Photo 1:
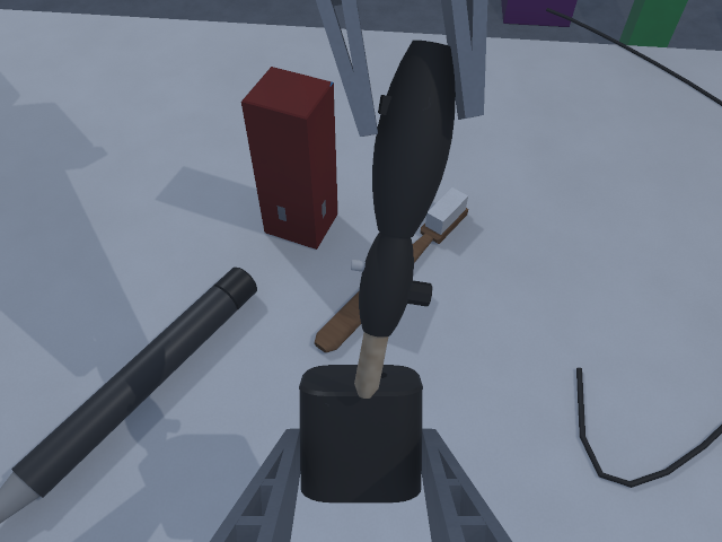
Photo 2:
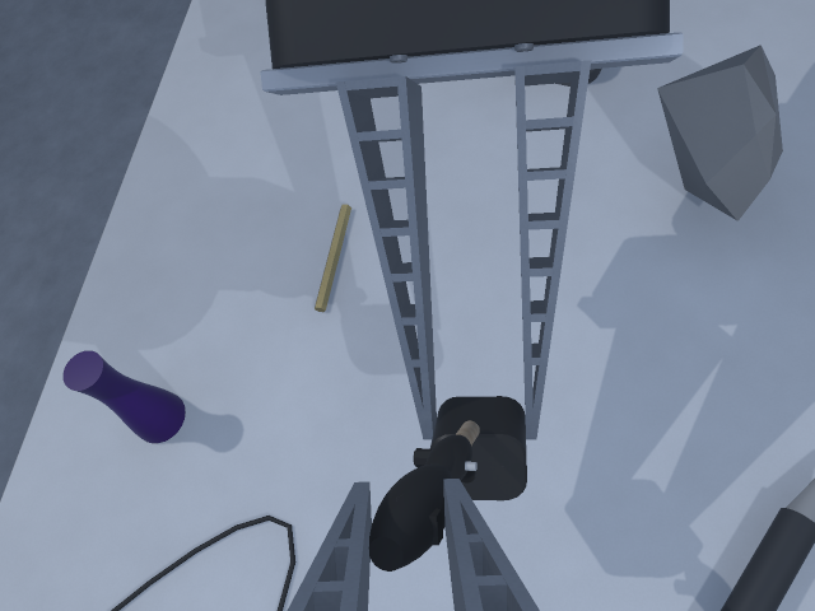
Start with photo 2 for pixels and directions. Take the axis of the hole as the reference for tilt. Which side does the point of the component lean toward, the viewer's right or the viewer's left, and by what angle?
The viewer's right, 11°
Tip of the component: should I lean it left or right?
Left.
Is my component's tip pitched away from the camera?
Yes.
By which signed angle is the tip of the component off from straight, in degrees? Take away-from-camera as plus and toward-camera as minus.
+7°
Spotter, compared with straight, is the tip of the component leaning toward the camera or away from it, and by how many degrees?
Away from the camera, 7°
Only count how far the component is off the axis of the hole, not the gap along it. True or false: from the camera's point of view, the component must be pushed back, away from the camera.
True
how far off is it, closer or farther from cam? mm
closer, 16.5 mm
